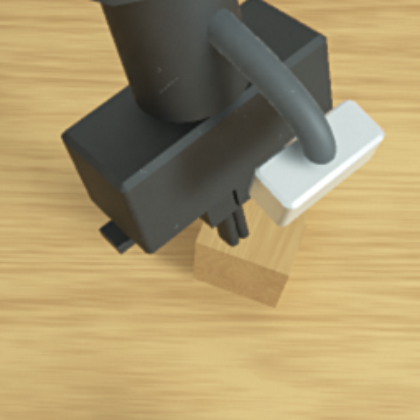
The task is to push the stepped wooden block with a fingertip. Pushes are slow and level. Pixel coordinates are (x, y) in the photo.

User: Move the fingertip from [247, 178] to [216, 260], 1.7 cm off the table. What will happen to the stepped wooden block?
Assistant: It slides, and turns counterclockwise by about 40° (seen from above).
